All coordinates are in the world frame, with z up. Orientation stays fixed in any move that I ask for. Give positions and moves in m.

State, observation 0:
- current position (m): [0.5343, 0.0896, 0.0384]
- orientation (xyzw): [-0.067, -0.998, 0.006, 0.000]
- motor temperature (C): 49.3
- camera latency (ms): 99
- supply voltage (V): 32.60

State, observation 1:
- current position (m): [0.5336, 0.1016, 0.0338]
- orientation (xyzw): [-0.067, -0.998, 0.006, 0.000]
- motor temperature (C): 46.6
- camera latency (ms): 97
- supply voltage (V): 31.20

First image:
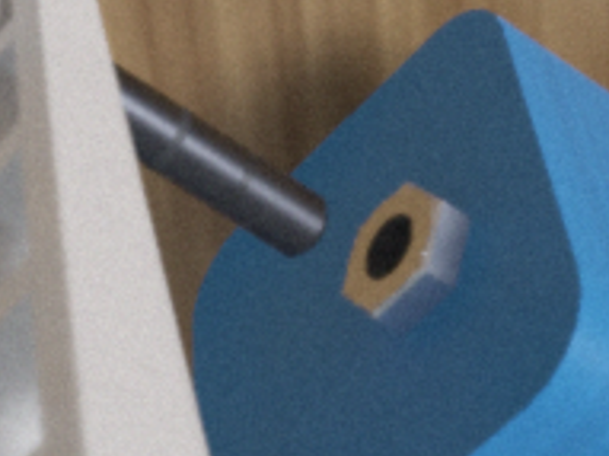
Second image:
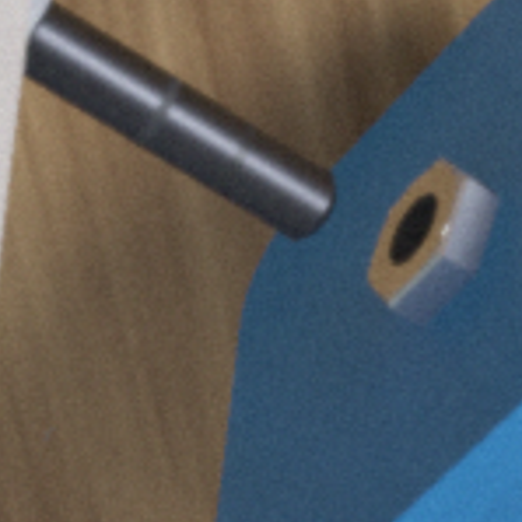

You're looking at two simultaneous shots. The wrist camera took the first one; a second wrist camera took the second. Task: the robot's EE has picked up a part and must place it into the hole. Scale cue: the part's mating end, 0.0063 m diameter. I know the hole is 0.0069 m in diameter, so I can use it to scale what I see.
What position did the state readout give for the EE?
[0.5336, 0.1016, 0.0338]
